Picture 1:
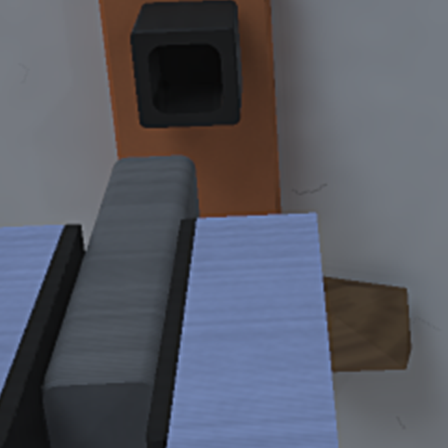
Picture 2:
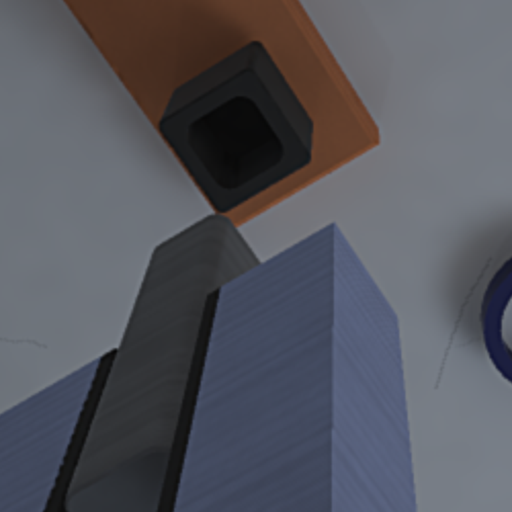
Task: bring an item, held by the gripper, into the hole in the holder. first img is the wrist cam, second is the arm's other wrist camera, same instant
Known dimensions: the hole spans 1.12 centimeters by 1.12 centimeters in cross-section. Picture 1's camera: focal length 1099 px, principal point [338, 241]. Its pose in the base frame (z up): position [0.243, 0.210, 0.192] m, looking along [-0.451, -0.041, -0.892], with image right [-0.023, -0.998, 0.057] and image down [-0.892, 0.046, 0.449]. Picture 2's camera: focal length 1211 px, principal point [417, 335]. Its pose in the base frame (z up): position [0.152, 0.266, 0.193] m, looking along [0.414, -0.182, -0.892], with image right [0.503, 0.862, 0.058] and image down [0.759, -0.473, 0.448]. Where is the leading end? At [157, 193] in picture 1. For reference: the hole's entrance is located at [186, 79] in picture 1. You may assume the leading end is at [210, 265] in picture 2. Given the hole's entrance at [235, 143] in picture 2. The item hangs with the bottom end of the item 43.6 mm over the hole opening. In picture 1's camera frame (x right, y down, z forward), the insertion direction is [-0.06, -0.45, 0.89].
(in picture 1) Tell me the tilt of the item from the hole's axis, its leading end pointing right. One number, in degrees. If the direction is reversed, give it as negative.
0

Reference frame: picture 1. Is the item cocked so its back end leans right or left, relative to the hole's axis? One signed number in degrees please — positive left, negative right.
0

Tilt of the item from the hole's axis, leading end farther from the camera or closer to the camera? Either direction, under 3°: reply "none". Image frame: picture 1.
none

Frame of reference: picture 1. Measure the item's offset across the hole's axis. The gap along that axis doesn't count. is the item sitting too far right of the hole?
no

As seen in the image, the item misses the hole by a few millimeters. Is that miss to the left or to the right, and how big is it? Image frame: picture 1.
To the left, 0.6 mm
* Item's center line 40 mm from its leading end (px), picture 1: [115, 380]
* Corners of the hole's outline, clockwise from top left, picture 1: [146, 45], [219, 43], [224, 111], [153, 114]
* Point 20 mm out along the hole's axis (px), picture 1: [176, 124]
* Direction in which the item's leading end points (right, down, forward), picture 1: [-0.06, -0.45, 0.89]
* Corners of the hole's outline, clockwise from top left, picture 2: [179, 130], [246, 89], [290, 156], [224, 195]
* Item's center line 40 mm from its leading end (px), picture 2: [162, 464]
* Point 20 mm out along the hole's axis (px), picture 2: [223, 192]
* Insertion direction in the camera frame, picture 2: [-0.06, -0.45, 0.89]
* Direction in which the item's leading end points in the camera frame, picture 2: [-0.06, -0.45, 0.89]
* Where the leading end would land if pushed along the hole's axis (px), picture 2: [239, 142]
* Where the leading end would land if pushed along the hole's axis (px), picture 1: [182, 78]
